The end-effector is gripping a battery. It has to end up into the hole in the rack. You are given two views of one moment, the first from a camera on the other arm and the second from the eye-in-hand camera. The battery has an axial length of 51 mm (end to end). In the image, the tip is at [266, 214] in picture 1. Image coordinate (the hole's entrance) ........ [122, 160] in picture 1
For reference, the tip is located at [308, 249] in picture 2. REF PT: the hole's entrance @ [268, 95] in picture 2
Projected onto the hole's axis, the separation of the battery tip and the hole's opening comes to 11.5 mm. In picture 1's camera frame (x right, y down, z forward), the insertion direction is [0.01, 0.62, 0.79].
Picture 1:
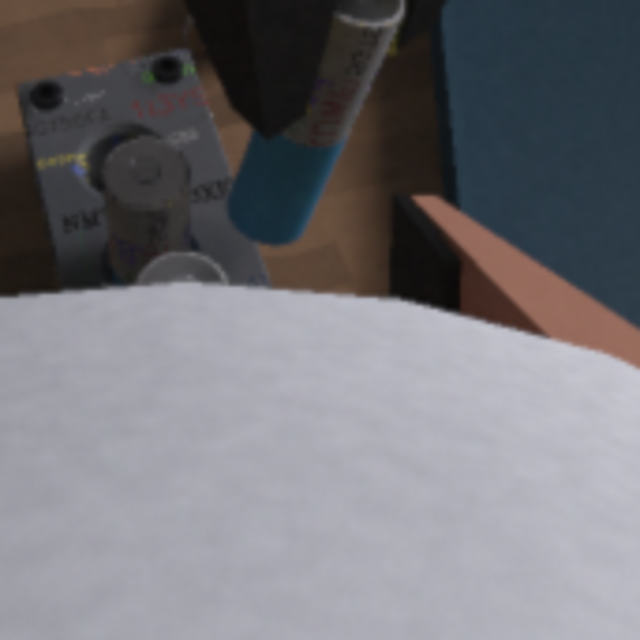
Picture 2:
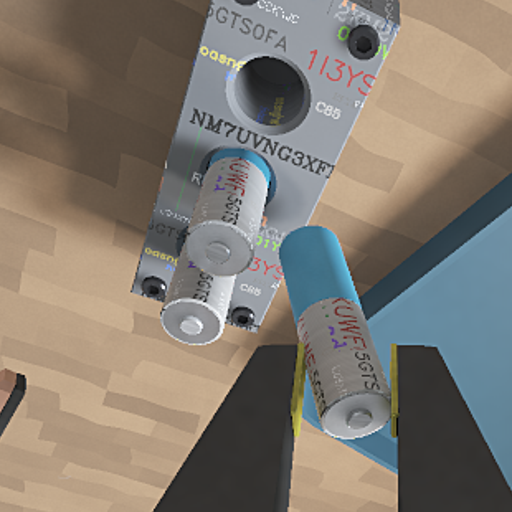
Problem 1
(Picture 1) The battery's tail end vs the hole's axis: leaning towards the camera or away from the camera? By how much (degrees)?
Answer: 7 degrees away
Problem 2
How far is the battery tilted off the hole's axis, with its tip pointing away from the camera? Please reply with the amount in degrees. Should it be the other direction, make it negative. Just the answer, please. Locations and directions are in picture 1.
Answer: -7
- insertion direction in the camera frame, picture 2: [0.02, -0.71, 0.70]
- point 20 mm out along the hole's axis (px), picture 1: [116, 94]
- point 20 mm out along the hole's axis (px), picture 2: [256, 141]
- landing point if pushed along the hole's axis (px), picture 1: [263, 249]
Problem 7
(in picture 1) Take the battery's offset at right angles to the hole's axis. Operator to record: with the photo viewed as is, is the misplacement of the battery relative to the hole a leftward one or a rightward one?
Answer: Rightward
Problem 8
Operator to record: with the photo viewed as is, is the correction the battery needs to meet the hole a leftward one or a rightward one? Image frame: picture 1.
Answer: Leftward
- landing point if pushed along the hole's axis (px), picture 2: [312, 221]
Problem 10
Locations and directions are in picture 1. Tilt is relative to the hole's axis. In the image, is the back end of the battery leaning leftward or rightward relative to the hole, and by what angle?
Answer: Rightward, 13°
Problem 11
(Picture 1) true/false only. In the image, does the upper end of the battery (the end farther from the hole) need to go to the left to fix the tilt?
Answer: true
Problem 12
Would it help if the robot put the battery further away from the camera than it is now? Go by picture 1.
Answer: Yes
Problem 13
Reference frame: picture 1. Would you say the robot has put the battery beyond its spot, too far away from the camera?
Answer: No
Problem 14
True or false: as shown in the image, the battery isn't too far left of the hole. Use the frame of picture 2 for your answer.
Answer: True
